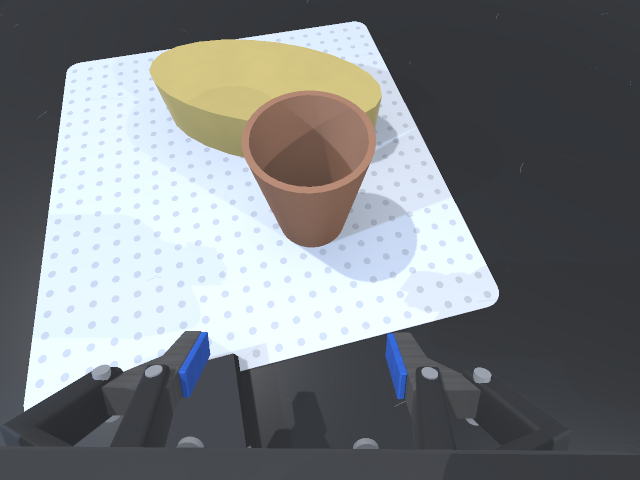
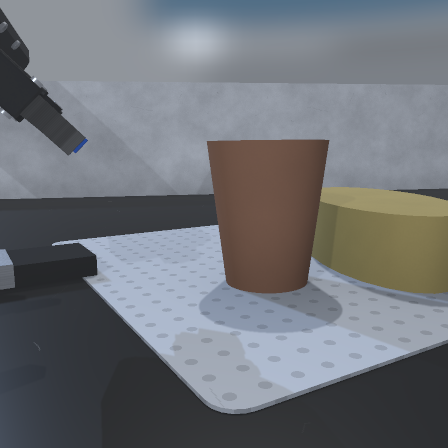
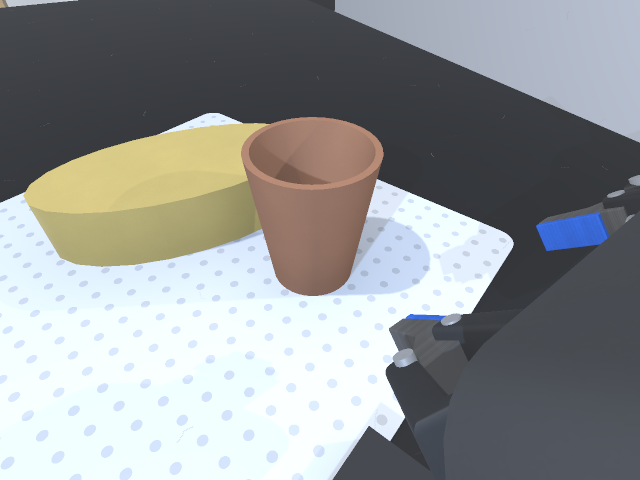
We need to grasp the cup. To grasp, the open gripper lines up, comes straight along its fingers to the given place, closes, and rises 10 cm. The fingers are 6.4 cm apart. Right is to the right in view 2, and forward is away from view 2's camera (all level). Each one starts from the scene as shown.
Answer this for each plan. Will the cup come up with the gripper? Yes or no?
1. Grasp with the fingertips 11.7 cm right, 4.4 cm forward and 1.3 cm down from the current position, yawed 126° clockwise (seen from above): No
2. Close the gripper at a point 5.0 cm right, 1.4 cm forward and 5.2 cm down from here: No
